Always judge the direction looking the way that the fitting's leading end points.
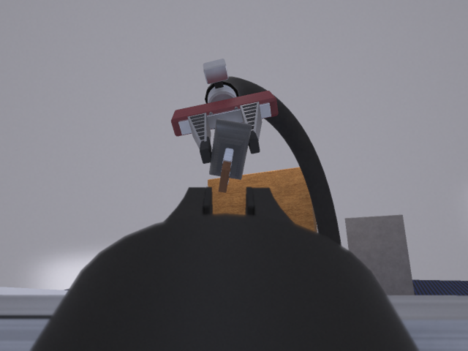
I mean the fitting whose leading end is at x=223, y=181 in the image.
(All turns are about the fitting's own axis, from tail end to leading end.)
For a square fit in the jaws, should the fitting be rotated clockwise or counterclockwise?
clockwise
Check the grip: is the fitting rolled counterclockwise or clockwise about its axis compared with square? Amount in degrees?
counterclockwise, 20°
